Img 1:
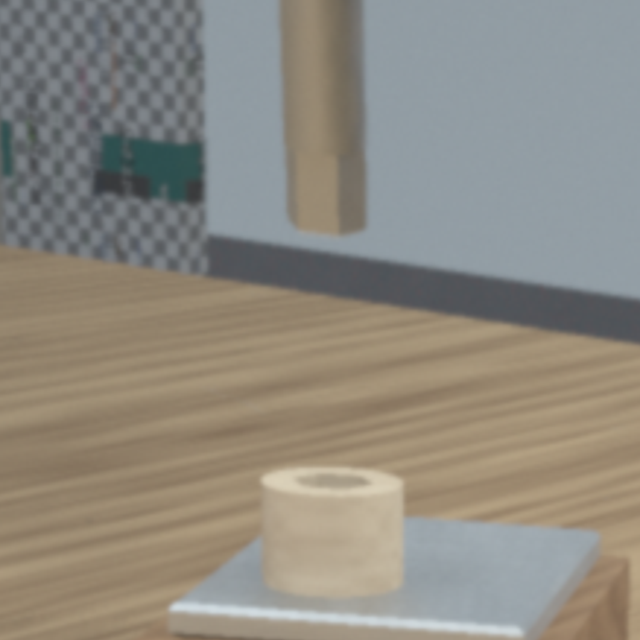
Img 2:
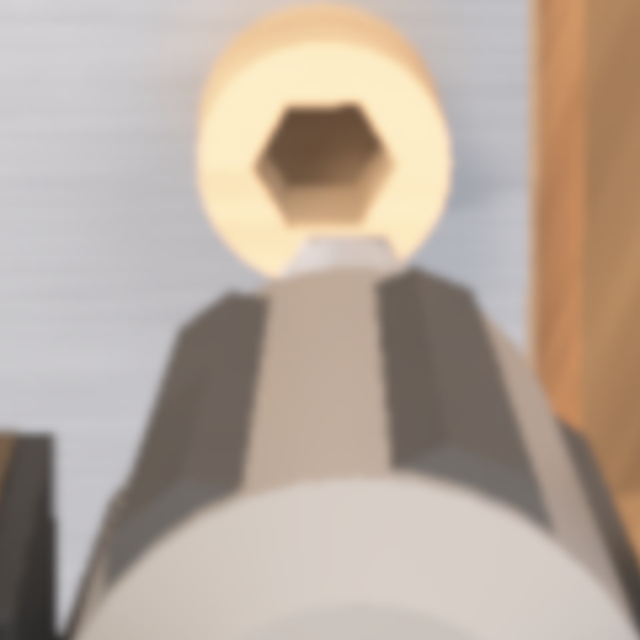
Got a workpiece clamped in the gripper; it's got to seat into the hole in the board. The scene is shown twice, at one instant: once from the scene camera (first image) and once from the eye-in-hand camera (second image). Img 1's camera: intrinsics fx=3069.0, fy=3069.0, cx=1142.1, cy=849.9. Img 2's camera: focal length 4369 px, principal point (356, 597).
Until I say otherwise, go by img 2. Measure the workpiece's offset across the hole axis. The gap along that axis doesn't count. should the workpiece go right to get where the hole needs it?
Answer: no

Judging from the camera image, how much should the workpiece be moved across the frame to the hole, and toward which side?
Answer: 0.7 mm toward the left

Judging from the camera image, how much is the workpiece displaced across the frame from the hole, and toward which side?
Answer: 0.7 mm toward the right

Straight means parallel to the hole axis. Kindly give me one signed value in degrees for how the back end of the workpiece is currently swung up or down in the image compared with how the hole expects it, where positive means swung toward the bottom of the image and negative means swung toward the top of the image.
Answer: -10°

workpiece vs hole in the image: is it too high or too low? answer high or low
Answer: low

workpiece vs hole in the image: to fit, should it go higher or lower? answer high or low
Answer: high

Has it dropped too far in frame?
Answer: Yes
